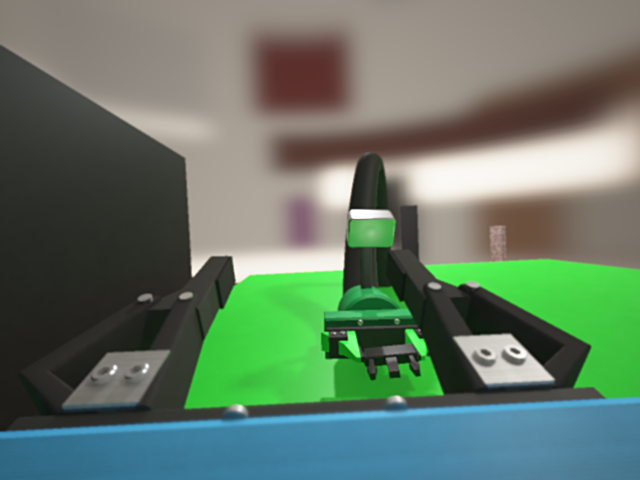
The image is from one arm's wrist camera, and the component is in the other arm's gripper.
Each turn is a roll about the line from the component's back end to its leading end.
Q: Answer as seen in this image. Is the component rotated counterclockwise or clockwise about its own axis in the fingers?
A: Counterclockwise
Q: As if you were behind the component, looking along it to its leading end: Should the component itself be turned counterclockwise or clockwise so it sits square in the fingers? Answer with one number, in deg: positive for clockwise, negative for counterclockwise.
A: -6
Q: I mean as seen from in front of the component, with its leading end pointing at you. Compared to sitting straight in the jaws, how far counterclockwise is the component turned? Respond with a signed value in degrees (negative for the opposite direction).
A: 6
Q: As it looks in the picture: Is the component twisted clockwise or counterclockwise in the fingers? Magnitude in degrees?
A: Counterclockwise, 6 deg
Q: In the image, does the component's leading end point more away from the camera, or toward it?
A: Toward
